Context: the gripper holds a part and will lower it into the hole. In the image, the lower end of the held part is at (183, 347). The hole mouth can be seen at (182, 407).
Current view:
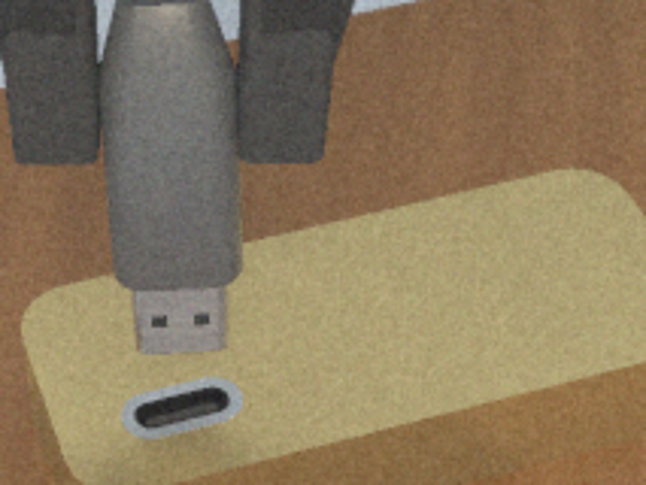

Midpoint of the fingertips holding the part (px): (168, 127)
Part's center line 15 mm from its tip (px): (173, 187)
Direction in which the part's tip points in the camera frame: [0.06, 0.84, 0.54]
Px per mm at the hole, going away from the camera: 8.5
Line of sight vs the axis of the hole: 40 deg
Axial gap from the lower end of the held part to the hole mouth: 6.6 mm
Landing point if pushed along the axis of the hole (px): (183, 396)
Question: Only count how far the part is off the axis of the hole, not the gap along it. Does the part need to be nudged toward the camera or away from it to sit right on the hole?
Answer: Toward it
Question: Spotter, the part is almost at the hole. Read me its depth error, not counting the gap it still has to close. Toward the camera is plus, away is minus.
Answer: -1.3 mm
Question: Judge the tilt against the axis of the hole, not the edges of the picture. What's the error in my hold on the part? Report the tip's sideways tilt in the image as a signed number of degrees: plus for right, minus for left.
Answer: 3°
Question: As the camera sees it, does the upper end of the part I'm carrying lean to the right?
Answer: No
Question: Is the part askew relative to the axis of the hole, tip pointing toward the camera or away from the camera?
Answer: Toward
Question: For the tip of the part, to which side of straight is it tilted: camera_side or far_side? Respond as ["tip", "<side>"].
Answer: ["tip", "camera_side"]
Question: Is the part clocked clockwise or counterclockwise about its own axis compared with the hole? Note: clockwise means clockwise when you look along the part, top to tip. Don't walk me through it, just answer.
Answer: Clockwise
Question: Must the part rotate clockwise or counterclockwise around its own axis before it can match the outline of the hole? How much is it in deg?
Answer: 17 deg counterclockwise
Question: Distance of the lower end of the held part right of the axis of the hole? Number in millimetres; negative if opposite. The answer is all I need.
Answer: 0.1
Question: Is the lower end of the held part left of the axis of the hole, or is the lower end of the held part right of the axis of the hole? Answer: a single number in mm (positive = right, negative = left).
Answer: 0.1
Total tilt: 20 deg
